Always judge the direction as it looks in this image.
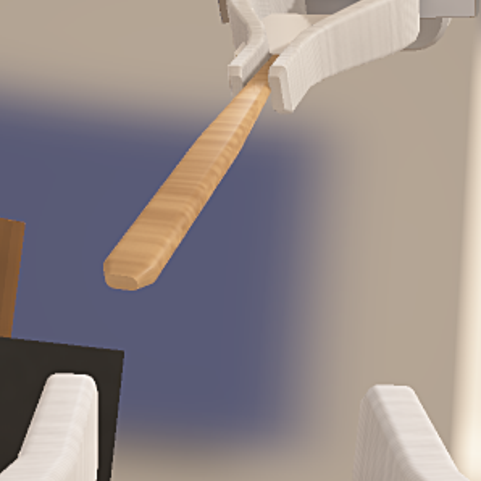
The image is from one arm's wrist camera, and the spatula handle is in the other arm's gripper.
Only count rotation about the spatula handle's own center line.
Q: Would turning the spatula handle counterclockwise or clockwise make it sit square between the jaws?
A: Counterclockwise
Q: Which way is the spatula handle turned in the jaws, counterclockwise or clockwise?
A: Clockwise
